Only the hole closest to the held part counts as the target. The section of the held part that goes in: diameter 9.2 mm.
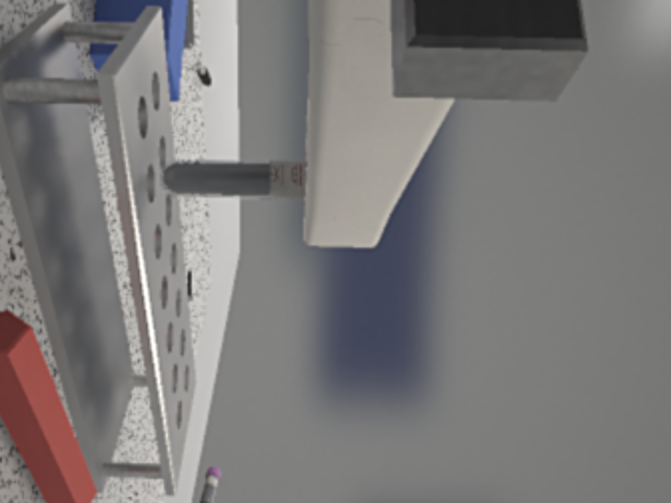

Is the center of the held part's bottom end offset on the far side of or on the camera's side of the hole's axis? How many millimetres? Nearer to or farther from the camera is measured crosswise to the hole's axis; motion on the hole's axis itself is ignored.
Hard to tell from this view: probably between 6.0 mm to the camera's side and 4.0 mm to the far side. A closer look or another angle would help.
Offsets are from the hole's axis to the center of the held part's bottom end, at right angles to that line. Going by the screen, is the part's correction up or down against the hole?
The correction is down on the screen.
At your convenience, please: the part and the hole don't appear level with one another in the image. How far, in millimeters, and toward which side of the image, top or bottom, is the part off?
Toward the top, 1.4 mm
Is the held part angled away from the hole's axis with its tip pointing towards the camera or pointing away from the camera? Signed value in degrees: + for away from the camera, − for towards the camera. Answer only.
-4
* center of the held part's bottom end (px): x=159, y=178
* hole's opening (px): x=151, y=183
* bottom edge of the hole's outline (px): x=151, y=203
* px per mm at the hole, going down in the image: 4.1
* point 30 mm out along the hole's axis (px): x=271, y=187
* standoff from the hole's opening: 2.8 mm
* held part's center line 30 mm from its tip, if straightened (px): x=282, y=181
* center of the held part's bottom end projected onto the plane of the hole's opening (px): x=148, y=177
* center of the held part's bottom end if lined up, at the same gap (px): x=162, y=184
